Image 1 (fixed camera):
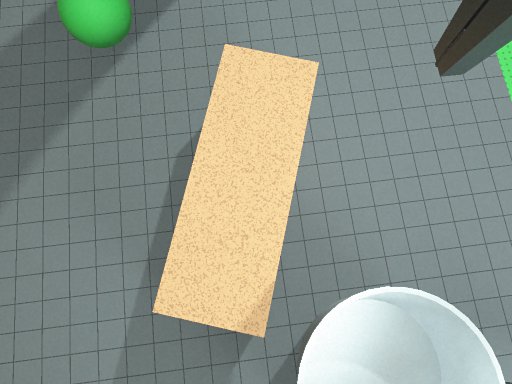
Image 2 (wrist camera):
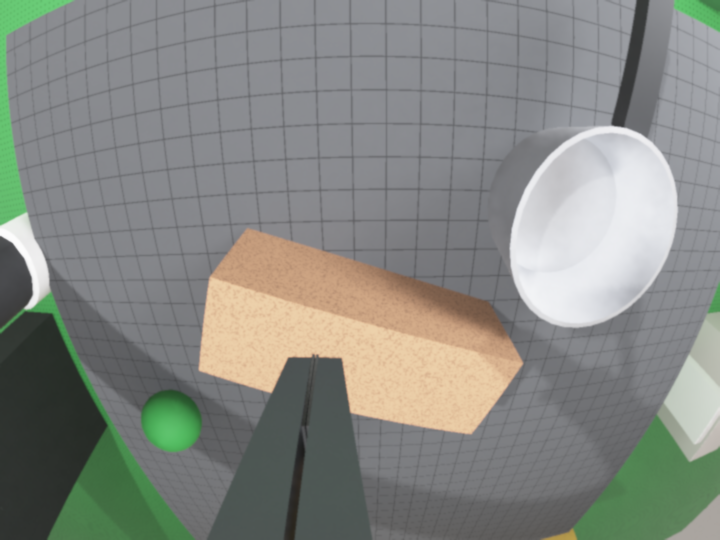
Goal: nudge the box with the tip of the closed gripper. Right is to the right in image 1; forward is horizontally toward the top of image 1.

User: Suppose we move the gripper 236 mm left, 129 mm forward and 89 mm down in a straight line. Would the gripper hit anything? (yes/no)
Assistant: no
